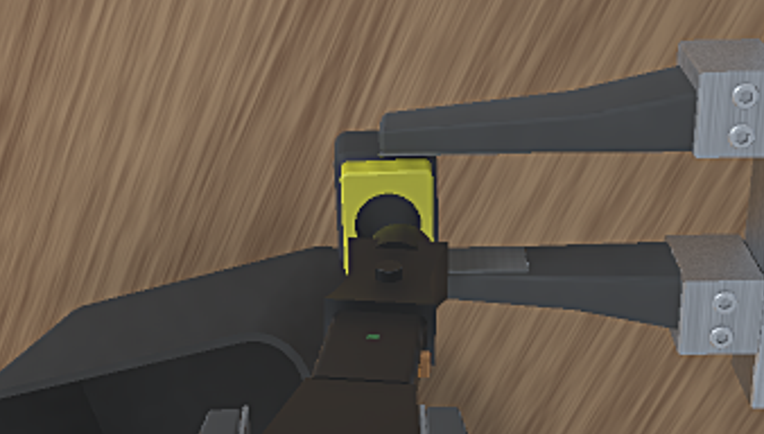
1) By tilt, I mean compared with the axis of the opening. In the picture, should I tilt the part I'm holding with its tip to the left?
Yes

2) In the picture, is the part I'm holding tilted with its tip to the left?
No

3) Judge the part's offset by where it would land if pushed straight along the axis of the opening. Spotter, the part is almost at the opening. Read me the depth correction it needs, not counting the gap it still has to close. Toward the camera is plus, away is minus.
-1 mm

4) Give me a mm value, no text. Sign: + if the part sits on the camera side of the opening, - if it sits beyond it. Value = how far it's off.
1

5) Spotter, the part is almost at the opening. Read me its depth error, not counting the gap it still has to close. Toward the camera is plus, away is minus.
+1 mm

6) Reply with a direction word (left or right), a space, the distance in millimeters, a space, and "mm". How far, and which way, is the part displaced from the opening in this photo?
right 2 mm

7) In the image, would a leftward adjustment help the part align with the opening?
Yes

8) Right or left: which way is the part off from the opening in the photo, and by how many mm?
Right, 2 mm
